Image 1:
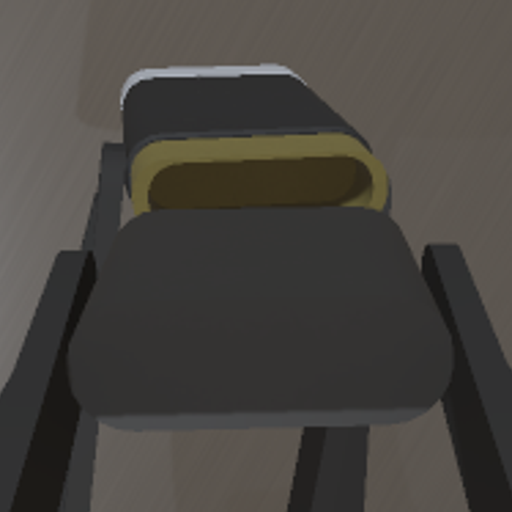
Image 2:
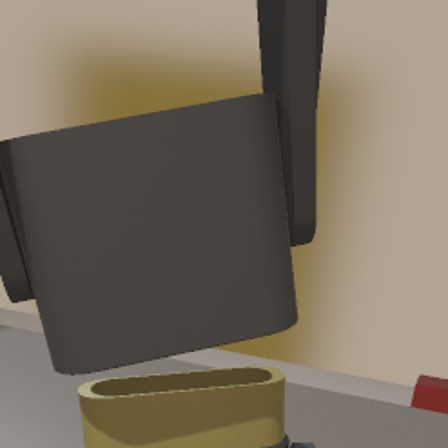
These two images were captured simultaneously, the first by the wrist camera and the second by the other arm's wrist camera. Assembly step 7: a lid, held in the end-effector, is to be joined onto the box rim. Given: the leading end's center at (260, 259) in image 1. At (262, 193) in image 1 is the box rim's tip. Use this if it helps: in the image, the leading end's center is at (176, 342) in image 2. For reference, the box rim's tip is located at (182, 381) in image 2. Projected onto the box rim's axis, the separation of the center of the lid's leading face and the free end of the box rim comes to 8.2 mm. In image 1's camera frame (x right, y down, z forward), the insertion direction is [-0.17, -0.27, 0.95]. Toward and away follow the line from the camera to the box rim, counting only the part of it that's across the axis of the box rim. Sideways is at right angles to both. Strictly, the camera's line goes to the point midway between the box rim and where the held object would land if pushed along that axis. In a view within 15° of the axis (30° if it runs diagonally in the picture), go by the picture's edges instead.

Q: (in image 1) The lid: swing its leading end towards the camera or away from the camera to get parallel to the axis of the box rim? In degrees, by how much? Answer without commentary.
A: 3.1° towards

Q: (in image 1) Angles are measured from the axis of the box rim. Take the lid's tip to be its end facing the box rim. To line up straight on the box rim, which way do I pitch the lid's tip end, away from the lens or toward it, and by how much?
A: Toward the lens, 3.1°
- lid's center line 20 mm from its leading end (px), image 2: (151, 205)

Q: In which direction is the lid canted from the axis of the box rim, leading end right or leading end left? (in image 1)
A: right

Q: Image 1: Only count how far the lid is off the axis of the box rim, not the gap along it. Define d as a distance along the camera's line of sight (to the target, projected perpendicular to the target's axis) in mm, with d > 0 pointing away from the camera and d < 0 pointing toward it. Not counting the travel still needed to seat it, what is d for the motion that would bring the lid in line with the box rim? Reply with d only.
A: -5.3
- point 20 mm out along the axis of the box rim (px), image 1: (286, 239)
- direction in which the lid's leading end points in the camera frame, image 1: [-0.04, -0.27, 0.96]
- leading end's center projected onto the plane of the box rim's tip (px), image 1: (251, 239)
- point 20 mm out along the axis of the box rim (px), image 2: (176, 257)
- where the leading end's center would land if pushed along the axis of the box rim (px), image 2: (179, 393)
